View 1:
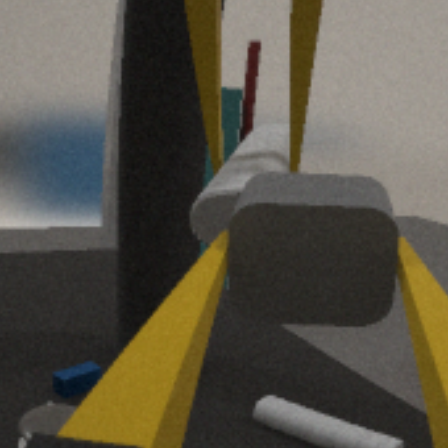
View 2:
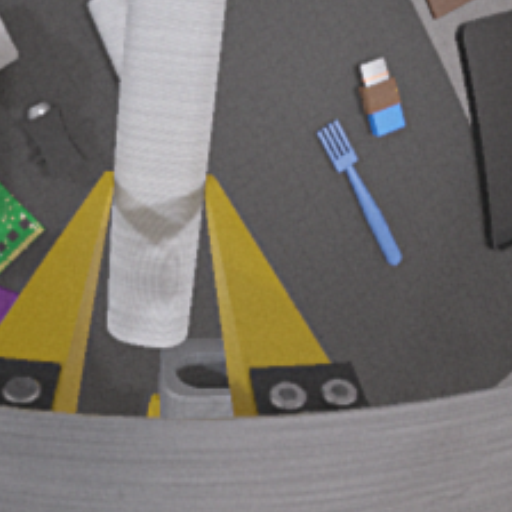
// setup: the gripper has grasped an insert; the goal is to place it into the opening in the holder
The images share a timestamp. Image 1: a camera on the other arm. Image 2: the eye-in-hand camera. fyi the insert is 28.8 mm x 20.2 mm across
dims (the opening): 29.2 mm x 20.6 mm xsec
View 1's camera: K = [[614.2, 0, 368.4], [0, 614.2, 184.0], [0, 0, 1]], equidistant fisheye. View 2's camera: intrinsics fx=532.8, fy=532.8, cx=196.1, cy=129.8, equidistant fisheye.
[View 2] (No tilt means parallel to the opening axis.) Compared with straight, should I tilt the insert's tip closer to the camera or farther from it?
Farther from the camera.

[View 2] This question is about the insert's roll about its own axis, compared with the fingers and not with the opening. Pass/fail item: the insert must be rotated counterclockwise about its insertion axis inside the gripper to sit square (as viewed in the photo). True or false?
True

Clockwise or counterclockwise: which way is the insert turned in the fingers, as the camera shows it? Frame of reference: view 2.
clockwise

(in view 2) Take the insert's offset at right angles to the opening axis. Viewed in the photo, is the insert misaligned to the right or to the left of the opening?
Left

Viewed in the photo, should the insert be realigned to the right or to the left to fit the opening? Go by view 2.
Right

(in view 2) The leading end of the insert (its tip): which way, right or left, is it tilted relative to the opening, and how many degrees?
Left, 1.9°

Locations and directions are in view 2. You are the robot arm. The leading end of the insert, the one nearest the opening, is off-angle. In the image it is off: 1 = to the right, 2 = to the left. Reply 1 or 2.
2

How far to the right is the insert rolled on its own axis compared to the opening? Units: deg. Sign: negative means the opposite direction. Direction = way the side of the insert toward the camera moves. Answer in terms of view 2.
-10.4

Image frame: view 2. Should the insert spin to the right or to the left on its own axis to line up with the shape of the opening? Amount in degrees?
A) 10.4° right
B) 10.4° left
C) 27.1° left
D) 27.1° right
A

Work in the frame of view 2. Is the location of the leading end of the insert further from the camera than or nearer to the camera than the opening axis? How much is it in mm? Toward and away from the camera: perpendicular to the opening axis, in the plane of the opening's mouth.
4 mm further

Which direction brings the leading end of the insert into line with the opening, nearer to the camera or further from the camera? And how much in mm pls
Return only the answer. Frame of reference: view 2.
4 mm nearer
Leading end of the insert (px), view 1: (230, 220)
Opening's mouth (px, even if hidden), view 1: (305, 219)
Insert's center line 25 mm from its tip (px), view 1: (243, 197)
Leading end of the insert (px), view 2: (147, 331)
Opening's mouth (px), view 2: (214, 369)
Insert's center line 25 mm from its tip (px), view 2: (151, 272)
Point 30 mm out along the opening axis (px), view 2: (222, 305)
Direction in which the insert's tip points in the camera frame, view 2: [-0.10, 0.96, 0.25]
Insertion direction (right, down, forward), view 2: [-0.07, 0.95, 0.29]
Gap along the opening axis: 13 mm
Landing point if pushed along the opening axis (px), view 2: (146, 357)
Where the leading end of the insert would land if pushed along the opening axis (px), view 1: (224, 236)

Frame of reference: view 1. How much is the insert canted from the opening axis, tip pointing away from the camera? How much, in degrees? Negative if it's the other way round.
-1.7
